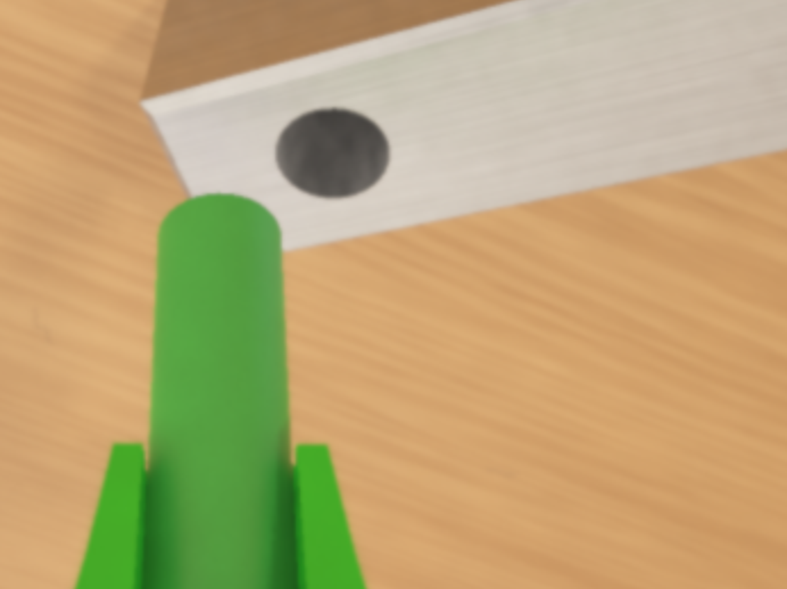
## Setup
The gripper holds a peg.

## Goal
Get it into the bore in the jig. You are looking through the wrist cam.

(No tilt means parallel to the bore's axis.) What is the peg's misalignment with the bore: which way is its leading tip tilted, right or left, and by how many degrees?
Left, 7.0 degrees
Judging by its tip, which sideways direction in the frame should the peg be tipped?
Right
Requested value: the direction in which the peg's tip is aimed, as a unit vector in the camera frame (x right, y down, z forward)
[0.04, -0.77, 0.63]
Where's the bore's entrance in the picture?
(332, 154)
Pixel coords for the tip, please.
(219, 239)
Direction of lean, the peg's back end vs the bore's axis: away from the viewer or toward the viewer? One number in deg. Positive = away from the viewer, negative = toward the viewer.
1.2
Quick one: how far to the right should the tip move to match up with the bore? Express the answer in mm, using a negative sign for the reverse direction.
10.1
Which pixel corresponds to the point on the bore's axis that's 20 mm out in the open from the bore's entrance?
(319, 285)
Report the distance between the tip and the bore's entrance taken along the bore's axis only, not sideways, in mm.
18.3
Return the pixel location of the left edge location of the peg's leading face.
(157, 237)
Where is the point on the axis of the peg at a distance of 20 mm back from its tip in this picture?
(219, 402)
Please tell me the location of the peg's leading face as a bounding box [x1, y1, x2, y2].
[157, 192, 281, 283]
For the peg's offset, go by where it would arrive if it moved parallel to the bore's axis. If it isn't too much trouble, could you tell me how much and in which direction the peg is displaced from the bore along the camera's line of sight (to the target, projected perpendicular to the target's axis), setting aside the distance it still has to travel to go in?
2.7 mm toward the camera
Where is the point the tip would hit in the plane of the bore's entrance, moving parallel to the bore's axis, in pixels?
(240, 123)
